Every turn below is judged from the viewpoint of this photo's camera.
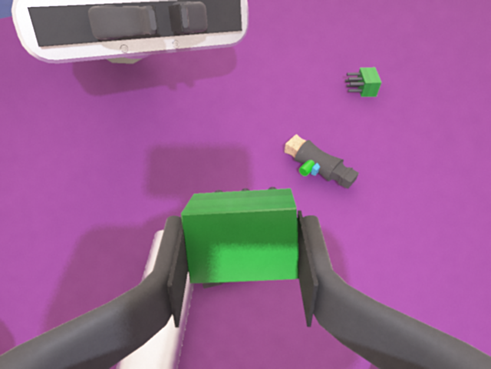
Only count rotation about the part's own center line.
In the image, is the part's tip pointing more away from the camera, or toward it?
Away
